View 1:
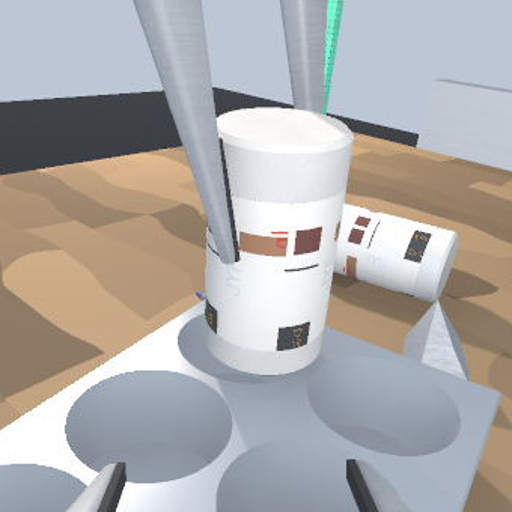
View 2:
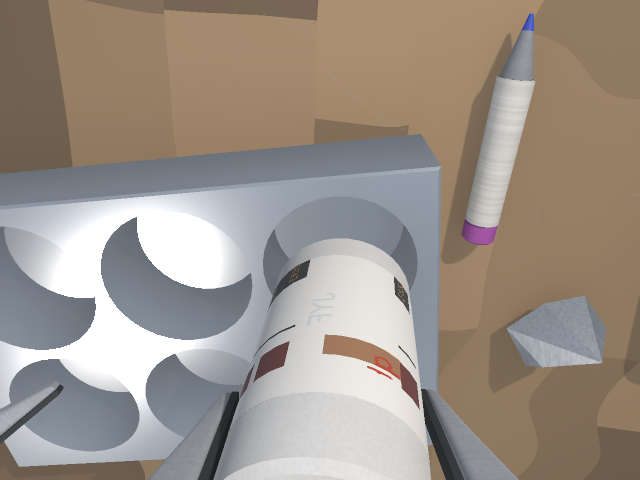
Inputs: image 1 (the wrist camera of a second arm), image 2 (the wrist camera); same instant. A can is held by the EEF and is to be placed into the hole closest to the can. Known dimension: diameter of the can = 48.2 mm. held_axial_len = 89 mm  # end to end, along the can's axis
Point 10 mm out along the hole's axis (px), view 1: (246,322)
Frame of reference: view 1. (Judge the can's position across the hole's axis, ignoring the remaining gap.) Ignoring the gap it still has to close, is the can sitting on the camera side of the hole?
Yes
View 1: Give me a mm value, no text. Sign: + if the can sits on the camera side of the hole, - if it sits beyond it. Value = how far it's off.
4
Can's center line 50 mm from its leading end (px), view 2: (332,397)
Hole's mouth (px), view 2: (339,267)
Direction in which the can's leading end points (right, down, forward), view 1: [-0.04, 0.85, 0.52]
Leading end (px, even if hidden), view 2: (342,293)
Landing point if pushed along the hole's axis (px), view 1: (261,349)
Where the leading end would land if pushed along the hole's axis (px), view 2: (342,287)
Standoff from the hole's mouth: 4 mm
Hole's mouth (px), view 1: (243,342)
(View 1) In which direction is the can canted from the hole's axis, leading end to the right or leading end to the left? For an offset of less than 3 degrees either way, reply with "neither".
neither
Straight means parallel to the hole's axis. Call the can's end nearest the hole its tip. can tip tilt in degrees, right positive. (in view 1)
2
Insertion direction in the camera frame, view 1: [-0.08, 0.88, 0.46]
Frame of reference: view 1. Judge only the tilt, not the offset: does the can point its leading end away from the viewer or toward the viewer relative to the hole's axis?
Away
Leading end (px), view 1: (262,340)
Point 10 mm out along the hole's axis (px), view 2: (340,282)
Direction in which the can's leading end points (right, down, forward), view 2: [0.10, -0.47, 0.88]
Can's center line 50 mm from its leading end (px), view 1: (271,232)
